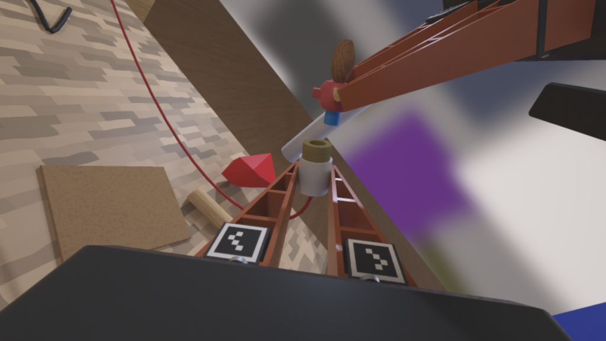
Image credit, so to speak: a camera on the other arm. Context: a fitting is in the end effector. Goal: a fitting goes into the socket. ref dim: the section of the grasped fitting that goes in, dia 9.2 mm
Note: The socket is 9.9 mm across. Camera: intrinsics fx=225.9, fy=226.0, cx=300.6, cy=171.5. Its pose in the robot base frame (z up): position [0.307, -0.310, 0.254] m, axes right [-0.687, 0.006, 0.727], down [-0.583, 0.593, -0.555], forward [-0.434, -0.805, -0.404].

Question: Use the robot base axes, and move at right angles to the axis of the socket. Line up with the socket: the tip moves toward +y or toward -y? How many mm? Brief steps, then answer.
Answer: Move to the right ≈ -6.5 mm, along [-0.72, 0.14, 0.68]
Move away from the viewer ≈ -3.0 mm, along [-0.24, -0.97, -0.05]
y: -6.5 × 0.14 + -3.0 × -0.97 = 2.0 mm
Answer: +y, 2.0 mm
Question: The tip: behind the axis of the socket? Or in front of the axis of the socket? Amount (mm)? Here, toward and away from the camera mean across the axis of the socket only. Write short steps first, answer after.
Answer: Tip at (331, 123), socket at (317, 142)
Gap along the axis ≈ 11.6 mm
Pushed straight in, it lands at (328, 142)
Its miss has a component of 1.4 px away from the viewer
Scale that way ≈ 0.48 px/mm
Offset = 1.4 / 0.48 = 2.9 mm
Answer: Behind, 2.9 mm
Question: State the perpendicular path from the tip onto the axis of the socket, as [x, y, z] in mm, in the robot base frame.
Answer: [5.4, 1.9, -4.3]
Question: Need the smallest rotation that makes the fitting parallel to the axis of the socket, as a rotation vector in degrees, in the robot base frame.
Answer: [2, 3, -1]
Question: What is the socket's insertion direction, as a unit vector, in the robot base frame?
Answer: [-0.65, 0.20, -0.73]
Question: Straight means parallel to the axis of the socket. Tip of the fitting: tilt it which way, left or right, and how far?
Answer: 3° to the right
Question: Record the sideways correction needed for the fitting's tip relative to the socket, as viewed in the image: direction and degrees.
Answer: Right, 3°
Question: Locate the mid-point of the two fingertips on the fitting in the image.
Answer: (333, 96)
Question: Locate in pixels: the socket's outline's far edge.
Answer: (318, 140)
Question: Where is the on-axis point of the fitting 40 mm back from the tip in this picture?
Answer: (345, 47)
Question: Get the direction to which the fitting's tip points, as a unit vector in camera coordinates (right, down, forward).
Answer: [-0.13, 0.89, 0.44]
